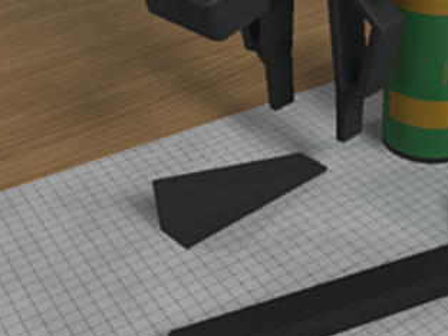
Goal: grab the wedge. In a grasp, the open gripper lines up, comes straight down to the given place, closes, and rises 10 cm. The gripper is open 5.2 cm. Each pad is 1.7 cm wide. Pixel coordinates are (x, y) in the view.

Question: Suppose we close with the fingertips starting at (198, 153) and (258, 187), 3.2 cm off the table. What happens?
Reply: The fingers miss it, and close on air.
